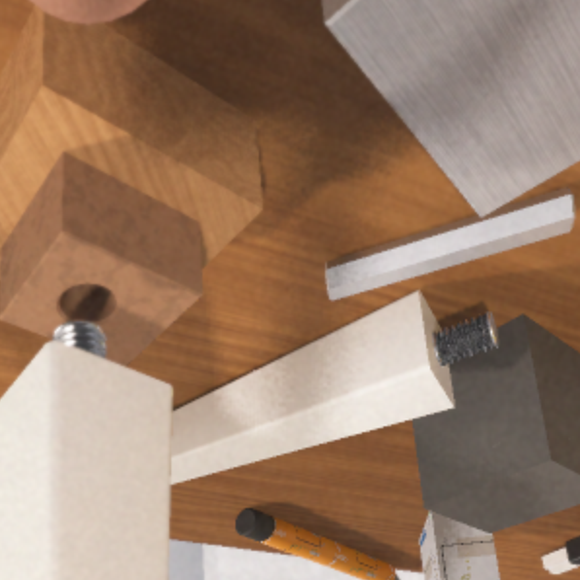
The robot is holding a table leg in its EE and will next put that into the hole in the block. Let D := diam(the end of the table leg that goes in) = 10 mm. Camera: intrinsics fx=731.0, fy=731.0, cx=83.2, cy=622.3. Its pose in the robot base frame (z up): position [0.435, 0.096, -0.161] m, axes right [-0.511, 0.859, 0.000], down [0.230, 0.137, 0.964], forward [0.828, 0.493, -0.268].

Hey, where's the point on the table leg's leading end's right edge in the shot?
(104, 336)
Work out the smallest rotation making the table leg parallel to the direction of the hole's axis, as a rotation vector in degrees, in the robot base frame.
[-1, 2, 0]
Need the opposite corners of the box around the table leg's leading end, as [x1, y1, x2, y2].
[53, 319, 104, 353]
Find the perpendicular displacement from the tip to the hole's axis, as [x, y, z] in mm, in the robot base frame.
[3.4, 4.0, 0.0]
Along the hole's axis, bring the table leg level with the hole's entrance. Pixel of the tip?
(79, 288)
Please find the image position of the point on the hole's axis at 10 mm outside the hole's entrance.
(88, 350)
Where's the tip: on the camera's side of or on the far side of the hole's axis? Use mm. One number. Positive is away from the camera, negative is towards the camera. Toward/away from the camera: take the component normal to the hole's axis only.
-5
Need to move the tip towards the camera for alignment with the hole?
No
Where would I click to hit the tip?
(79, 336)
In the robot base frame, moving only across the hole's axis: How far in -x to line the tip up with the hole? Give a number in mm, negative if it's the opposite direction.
-3
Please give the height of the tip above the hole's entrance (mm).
11 mm
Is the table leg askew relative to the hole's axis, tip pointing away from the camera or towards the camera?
Away
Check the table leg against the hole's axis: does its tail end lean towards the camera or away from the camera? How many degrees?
Towards, 2 degrees
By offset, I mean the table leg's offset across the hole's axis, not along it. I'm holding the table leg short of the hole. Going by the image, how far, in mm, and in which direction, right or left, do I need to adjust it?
2 mm, right
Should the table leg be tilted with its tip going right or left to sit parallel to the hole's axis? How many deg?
0 degrees
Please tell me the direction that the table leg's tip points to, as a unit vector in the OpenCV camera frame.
[0.00, -0.95, 0.30]
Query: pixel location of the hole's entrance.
(88, 306)
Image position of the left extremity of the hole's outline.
(59, 306)
